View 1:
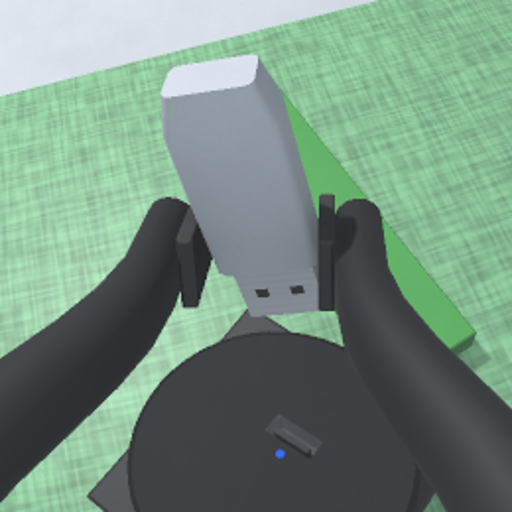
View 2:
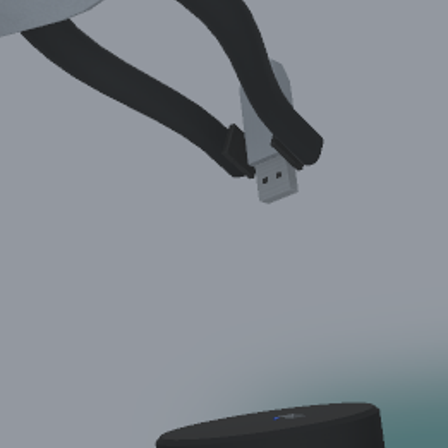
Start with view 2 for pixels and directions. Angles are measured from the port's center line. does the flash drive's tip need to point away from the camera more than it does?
yes
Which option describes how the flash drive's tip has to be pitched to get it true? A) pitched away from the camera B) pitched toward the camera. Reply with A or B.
A
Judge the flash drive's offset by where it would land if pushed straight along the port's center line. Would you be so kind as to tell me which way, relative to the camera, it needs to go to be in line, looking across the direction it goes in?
Toward the camera
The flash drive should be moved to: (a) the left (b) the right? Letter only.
a
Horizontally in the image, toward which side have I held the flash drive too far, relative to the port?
The right.
